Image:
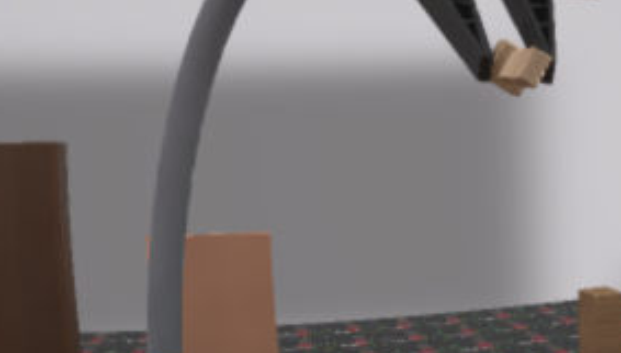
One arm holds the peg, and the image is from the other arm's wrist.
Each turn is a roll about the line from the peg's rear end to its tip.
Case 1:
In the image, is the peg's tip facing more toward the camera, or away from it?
Toward

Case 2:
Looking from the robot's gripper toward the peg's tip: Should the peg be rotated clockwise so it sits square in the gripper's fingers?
Yes
